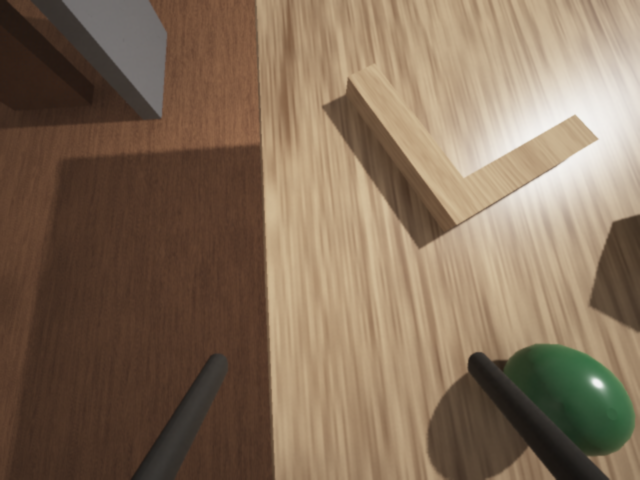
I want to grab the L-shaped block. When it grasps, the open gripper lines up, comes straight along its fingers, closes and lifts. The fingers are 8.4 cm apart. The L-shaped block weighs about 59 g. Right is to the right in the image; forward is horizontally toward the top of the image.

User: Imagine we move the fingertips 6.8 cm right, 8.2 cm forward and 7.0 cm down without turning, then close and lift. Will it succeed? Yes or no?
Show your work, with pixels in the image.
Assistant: Open fingertips: [372, 211] and [494, 210]
Their height above the table: 0.8 cm
Way in: clear.
The fingers overlap it by 1.3 cm from their tips.
They meet a corner or a slope.
That's too steep for friction to hold.
Answer: No
